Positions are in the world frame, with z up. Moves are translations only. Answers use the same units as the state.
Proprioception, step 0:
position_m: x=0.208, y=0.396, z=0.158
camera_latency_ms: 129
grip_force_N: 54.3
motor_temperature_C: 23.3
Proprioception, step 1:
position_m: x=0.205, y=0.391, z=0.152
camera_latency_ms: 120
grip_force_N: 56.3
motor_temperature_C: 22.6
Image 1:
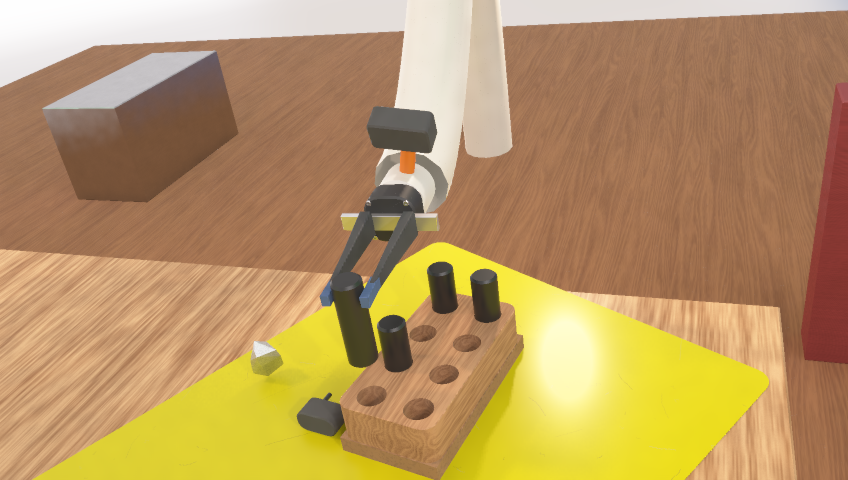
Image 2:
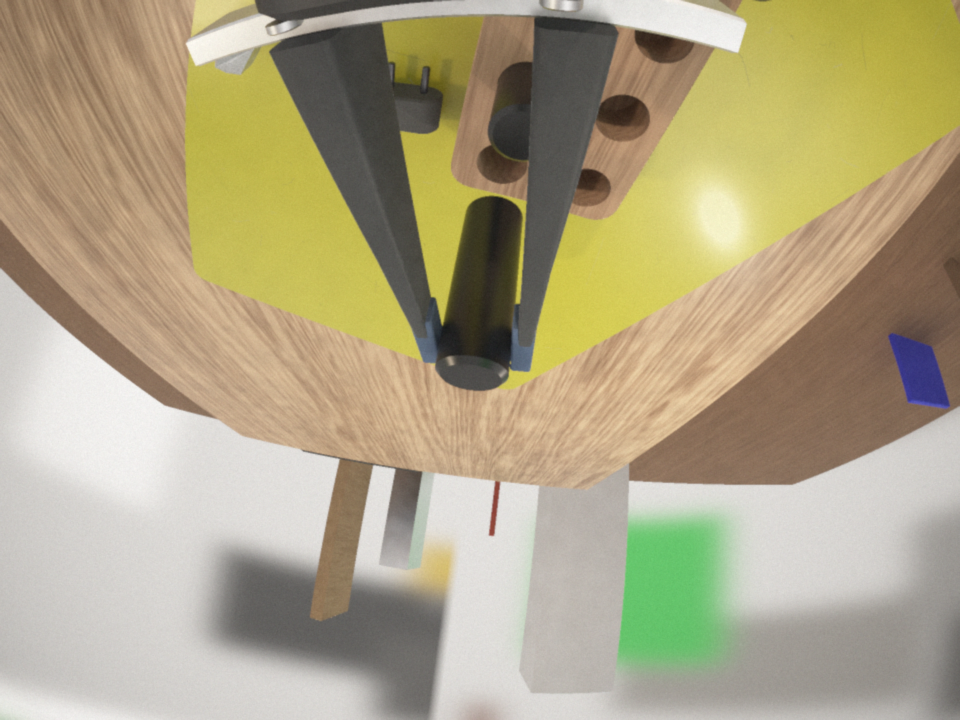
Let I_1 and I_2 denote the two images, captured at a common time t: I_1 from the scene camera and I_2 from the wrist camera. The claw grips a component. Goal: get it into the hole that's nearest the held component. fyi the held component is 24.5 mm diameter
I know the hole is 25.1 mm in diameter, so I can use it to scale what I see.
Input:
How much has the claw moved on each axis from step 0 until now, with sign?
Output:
x=-0.003, y=-0.005, z=-0.006

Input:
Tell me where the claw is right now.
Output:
x=0.205, y=0.391, z=0.152
